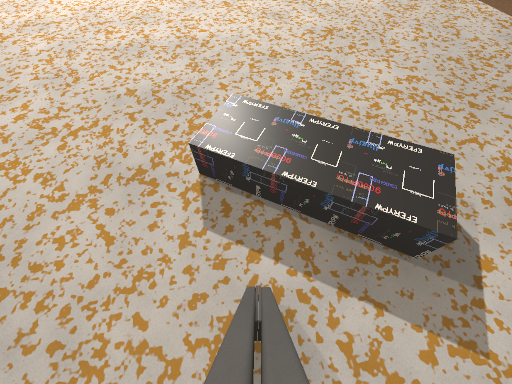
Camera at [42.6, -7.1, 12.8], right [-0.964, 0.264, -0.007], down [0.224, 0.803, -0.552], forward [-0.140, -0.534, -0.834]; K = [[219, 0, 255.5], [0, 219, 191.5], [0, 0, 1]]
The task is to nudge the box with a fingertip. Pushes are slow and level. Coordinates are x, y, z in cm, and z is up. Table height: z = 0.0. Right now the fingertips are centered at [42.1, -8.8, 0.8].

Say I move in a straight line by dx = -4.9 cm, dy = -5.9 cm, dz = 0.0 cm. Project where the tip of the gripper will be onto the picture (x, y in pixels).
[304, 180]

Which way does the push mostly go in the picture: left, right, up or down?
up

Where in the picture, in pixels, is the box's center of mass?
[312, 165]

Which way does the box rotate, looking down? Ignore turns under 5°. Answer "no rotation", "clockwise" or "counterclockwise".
no rotation
